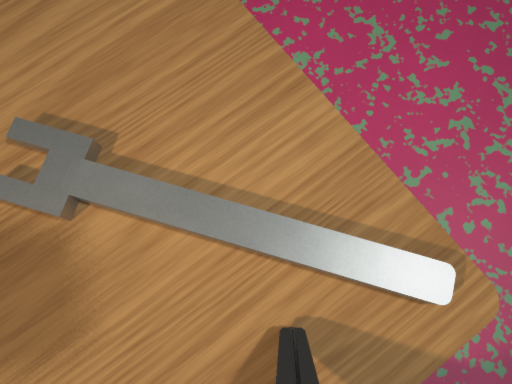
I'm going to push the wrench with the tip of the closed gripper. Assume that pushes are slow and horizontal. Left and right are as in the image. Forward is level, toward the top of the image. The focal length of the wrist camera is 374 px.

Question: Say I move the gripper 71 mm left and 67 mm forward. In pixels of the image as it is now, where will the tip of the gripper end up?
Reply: [111, 154]

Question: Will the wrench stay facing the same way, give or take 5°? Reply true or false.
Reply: false

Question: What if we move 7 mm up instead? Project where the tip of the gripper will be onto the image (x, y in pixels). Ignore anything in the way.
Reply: [293, 334]
